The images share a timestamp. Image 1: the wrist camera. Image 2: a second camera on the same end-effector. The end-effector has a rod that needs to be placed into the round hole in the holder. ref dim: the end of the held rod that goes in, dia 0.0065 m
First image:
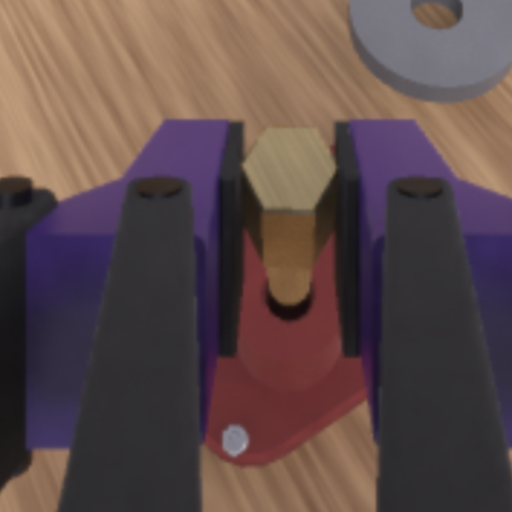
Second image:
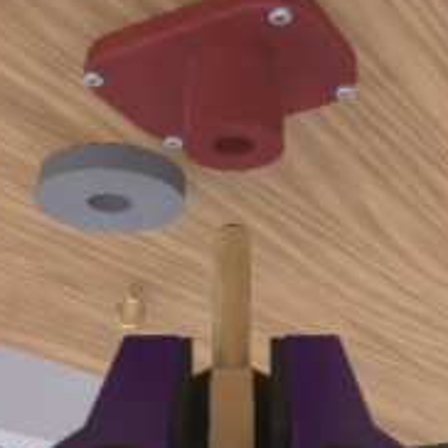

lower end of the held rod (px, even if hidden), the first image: (289, 282)
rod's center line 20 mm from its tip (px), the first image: (289, 233)
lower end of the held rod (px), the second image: (232, 230)
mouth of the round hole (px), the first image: (289, 292)
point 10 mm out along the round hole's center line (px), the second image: (233, 195)
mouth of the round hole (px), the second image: (233, 147)
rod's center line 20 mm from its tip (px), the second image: (231, 354)
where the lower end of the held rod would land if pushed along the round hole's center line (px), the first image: (289, 319)
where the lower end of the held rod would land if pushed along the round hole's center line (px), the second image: (233, 137)
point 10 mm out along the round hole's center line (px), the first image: (289, 272)
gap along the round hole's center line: 18.3 mm
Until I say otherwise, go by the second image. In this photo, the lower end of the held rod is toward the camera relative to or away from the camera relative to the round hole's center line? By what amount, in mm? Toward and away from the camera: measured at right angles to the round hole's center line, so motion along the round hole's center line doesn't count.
4.2 mm toward
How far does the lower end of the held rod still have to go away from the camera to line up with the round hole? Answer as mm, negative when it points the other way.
4.2
